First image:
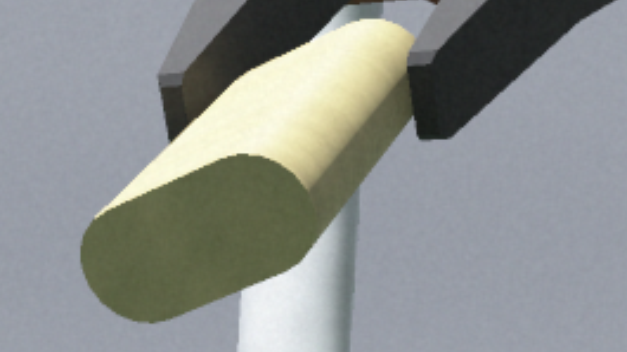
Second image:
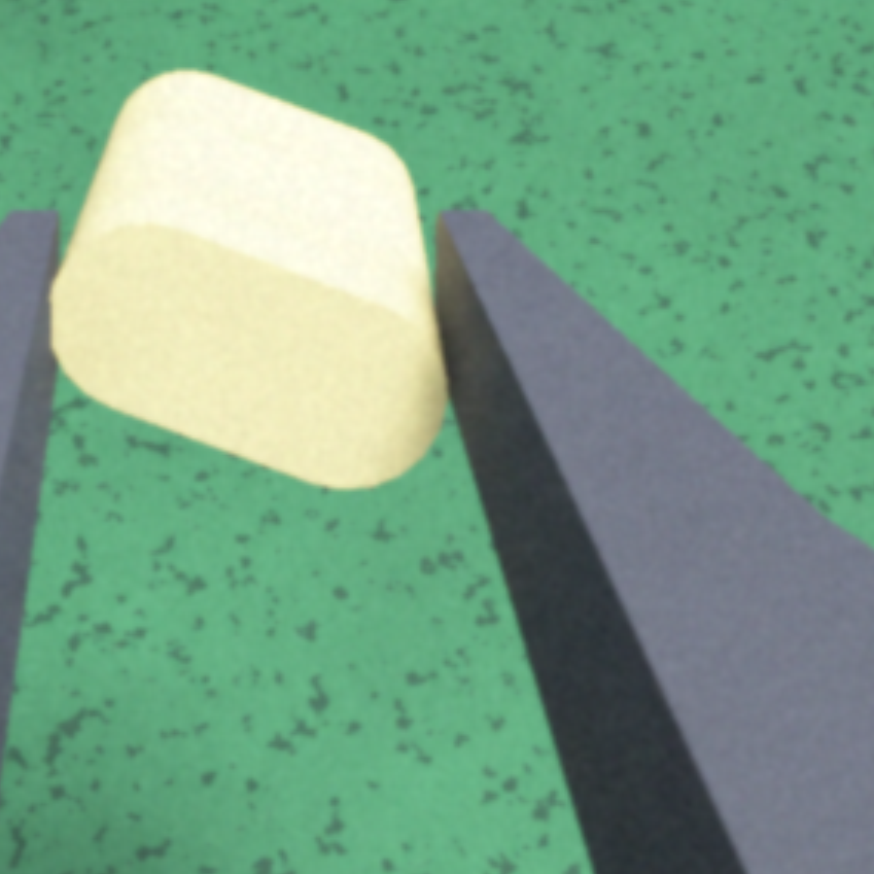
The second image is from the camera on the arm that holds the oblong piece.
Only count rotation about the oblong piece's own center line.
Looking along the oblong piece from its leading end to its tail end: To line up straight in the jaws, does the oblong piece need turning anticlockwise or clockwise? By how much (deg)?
Clockwise, 21 degrees
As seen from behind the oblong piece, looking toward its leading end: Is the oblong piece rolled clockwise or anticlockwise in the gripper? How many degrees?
Clockwise, 21 degrees
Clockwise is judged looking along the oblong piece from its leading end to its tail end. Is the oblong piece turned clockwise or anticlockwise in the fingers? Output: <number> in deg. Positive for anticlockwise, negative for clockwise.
21
